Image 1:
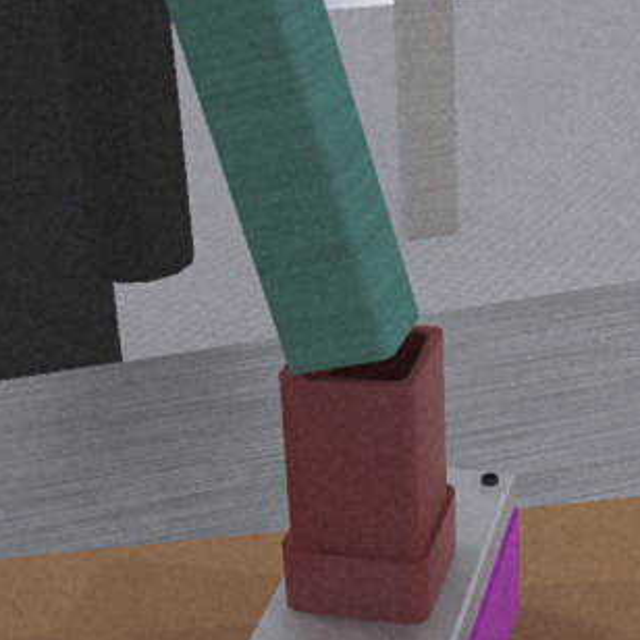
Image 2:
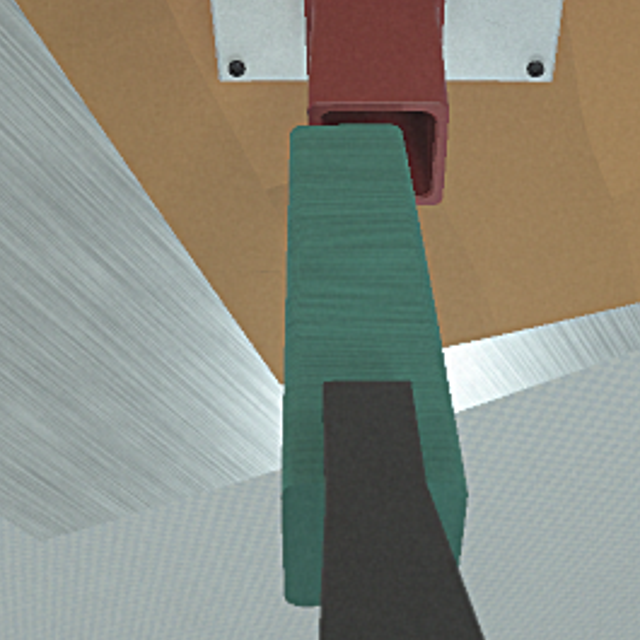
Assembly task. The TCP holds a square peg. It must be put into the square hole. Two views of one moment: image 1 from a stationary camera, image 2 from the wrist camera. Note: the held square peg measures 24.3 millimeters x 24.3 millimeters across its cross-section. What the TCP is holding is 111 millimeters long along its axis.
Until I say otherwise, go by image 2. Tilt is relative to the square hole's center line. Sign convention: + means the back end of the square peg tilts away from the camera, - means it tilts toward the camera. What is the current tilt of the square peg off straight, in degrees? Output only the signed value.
-15
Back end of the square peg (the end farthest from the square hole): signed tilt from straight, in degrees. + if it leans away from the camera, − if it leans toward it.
-15°
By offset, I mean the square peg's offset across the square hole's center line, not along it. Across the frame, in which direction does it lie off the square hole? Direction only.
left
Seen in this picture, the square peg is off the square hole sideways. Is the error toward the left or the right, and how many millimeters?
Toward the left, 7.1 mm
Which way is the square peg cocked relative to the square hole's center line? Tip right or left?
Left
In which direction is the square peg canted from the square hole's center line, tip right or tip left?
Left
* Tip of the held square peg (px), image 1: [356, 343]
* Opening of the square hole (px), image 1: [363, 350]
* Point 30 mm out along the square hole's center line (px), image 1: [357, 226]
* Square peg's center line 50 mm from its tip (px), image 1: [287, 127]
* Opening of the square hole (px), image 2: [377, 156]
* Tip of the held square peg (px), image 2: [345, 175]
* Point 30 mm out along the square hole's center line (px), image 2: [380, 254]
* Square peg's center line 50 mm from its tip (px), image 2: [355, 300]
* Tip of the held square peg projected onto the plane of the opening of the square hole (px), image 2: [346, 159]
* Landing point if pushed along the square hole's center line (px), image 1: [357, 365]
